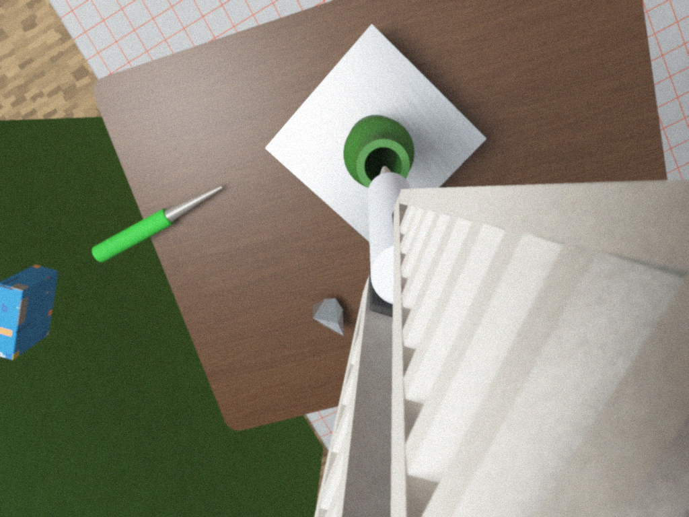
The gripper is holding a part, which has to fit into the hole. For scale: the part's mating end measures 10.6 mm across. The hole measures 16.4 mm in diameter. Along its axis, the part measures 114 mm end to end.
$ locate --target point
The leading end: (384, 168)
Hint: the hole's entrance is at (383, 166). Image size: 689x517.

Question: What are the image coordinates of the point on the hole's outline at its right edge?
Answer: (401, 166)
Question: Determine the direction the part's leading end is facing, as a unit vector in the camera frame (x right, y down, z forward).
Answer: [0.03, -0.36, 0.93]
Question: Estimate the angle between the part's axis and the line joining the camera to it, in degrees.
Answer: 12 degrees
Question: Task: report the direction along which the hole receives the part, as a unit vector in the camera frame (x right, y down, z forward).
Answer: [0.03, -0.27, 0.96]
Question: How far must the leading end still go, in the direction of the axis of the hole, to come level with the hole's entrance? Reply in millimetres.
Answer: Unclear from nearly end-on: probably 0 to 20 mm. A side view would help.
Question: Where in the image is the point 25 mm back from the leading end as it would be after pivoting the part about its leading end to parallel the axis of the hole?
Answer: (387, 176)
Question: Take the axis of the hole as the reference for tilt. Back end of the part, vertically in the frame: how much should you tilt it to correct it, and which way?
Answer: 6°, up
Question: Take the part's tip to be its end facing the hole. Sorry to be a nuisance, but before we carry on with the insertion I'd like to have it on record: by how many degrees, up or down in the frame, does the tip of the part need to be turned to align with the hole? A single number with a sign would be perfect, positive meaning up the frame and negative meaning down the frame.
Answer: -6°
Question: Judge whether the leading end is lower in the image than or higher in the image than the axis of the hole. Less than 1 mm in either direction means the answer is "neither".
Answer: neither
